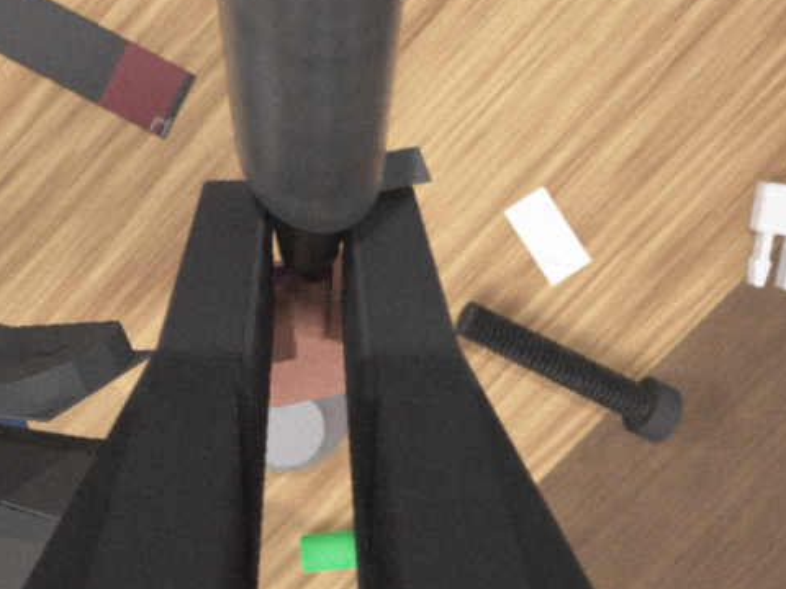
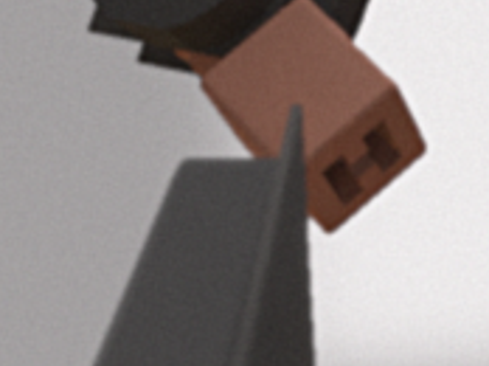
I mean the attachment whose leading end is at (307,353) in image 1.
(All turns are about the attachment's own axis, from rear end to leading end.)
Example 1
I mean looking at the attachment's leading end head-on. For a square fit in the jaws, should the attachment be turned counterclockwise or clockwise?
Counterclockwise
